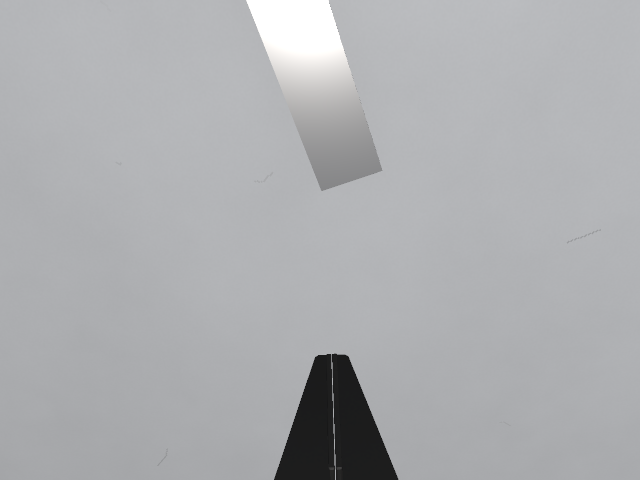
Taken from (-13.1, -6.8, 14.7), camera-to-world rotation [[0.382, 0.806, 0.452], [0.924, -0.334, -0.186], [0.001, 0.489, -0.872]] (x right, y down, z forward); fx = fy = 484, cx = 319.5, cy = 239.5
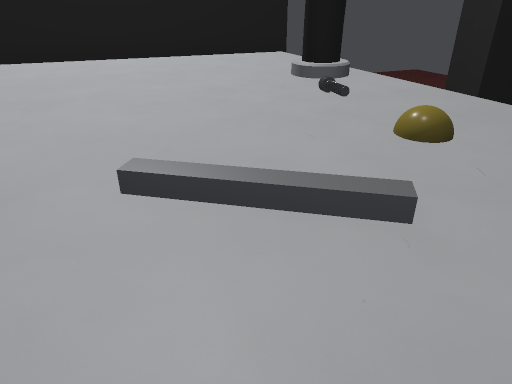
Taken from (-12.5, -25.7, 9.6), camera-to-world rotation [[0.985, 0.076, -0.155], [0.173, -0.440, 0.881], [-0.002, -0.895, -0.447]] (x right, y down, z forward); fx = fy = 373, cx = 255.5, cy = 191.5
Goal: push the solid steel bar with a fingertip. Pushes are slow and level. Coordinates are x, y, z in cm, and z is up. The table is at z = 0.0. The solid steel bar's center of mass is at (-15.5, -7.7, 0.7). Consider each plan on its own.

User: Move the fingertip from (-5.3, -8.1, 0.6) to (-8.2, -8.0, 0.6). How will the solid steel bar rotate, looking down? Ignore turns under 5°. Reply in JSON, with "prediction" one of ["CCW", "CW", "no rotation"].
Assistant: {"prediction": "no rotation"}

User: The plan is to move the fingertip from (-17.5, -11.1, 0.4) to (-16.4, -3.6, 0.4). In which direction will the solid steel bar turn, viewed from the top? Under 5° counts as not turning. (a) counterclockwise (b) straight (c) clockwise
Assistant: c

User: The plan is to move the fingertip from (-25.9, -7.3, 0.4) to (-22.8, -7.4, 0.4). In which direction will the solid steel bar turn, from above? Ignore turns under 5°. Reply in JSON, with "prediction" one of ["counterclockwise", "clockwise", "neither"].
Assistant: {"prediction": "neither"}

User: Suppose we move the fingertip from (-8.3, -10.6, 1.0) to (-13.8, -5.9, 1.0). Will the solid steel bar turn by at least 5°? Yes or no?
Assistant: Yes

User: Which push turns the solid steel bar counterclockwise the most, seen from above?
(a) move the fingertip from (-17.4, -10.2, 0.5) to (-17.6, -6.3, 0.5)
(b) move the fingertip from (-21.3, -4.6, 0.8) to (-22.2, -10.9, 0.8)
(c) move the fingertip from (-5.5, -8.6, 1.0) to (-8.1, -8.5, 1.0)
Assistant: (b)

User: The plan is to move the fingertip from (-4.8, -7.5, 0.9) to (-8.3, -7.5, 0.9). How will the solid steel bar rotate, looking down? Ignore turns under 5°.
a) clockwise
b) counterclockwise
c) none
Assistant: c

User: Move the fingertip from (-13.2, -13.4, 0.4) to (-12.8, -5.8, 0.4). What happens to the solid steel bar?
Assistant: It slides, and turns counterclockwise by about 25° (seen from above).

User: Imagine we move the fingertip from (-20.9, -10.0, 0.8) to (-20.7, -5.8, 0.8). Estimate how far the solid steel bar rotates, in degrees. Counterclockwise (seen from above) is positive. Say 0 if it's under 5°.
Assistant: -20

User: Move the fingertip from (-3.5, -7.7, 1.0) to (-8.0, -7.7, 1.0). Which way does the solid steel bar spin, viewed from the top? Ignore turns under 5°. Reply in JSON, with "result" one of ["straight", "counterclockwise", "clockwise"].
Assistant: {"result": "straight"}
